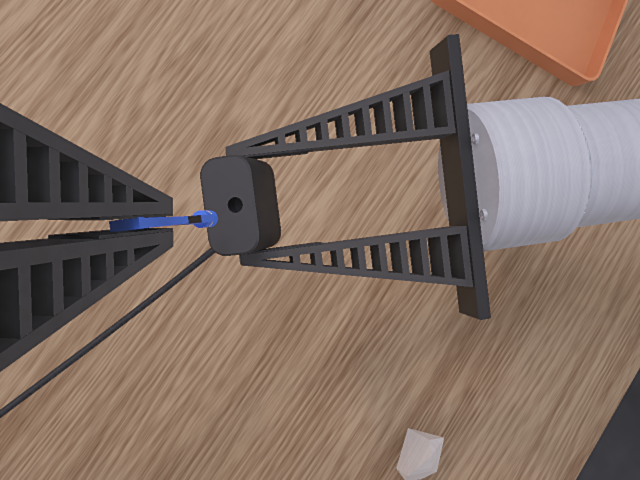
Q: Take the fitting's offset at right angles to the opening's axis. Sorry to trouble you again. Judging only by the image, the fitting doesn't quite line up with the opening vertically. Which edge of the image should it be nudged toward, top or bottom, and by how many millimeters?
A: Top, 4.8 mm
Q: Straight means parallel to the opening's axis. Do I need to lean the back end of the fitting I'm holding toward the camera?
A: No.
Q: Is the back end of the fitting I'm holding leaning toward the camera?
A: Yes.
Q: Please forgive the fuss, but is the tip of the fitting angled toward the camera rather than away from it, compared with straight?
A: No
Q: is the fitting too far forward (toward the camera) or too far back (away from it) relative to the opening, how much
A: too far back, 1.1 mm
